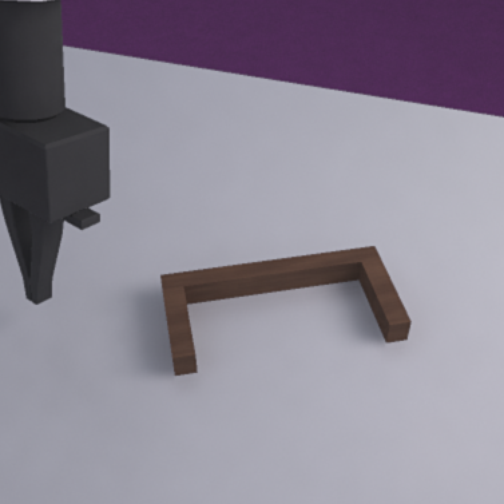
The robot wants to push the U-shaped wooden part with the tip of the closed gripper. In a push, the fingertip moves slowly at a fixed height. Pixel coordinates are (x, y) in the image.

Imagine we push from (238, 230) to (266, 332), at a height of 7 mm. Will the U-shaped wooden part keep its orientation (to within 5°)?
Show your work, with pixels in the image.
In the image, it goes mostly down.
The center of mass is at (276, 292).
The push's line passes left of the center of mass.
Pushing down, left of the center of mass, turns it counterclockwise.
Answer: No
